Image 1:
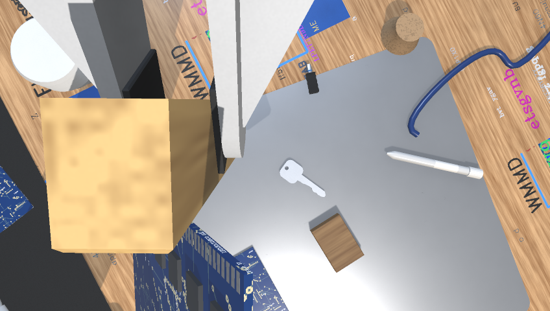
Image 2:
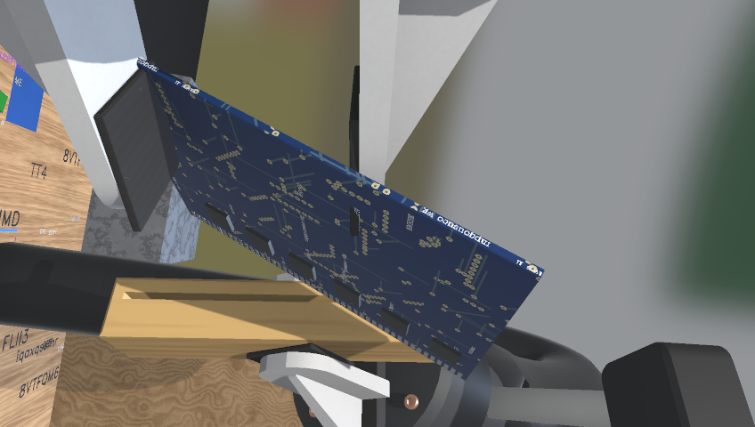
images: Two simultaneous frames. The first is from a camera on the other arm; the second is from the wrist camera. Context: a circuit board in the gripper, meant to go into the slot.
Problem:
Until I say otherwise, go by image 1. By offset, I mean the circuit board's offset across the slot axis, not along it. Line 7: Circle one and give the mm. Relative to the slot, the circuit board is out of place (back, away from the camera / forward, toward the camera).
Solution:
Forward, toward the camera, 8 mm

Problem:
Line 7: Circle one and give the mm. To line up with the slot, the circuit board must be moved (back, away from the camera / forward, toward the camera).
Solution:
Back, away from the camera, 8 mm

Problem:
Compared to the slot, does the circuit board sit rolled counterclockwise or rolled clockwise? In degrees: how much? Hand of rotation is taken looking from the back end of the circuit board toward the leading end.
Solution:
31 deg clockwise

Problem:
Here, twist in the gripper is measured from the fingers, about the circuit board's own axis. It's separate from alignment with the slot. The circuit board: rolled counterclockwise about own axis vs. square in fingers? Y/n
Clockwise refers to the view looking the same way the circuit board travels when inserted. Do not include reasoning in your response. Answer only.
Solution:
no

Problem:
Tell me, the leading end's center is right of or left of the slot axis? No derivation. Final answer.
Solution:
left

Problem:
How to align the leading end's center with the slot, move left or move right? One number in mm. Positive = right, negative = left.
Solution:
4

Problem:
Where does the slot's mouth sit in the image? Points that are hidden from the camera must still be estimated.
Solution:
[180, 180]

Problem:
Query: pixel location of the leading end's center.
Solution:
[165, 201]

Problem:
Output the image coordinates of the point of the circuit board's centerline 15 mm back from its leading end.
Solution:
[167, 256]

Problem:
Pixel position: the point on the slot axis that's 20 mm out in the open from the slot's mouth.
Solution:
[182, 248]

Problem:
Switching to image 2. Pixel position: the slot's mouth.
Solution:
[288, 298]

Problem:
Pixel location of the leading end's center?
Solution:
[318, 288]

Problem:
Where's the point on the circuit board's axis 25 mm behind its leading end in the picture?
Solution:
[310, 249]

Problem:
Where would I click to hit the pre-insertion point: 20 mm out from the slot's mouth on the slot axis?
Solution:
[278, 269]

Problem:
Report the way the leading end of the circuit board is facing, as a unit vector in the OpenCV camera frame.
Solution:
[-0.02, 0.51, 0.86]

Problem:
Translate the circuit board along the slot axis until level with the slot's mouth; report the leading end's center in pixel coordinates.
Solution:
[319, 293]

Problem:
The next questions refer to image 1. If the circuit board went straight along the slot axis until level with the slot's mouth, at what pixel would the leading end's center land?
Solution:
[165, 188]
